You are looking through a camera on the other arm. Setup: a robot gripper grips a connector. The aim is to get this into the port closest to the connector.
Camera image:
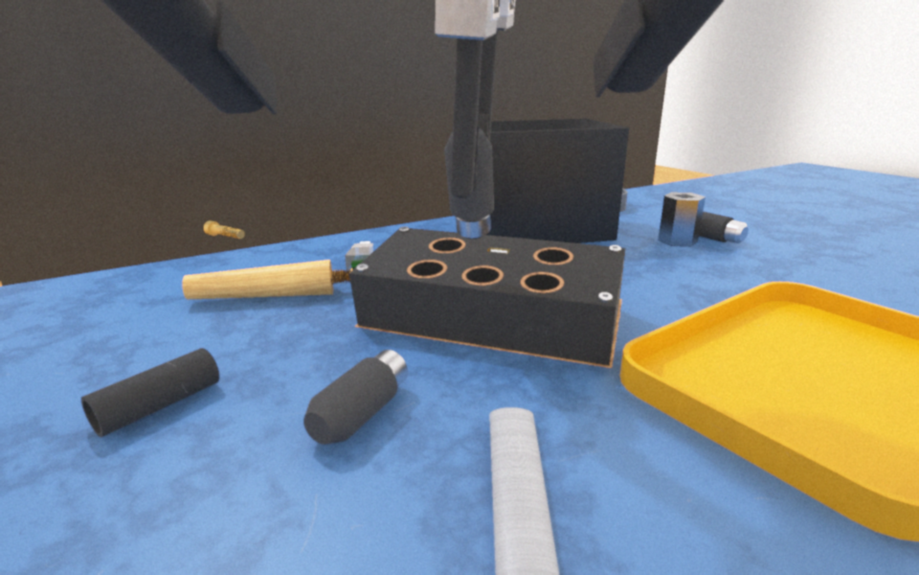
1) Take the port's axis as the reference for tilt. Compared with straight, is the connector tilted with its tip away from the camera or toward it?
It's tilted with its tip away from the camera.

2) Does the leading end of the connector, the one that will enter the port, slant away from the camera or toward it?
away

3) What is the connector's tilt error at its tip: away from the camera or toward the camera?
The tip is off by 11° away from the camera.

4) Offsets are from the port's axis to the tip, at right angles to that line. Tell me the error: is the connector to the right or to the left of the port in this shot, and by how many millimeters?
To the left, 3.7 millimeters

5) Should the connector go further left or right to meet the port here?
right

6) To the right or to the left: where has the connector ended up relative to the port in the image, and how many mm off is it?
To the left, 3.7 mm
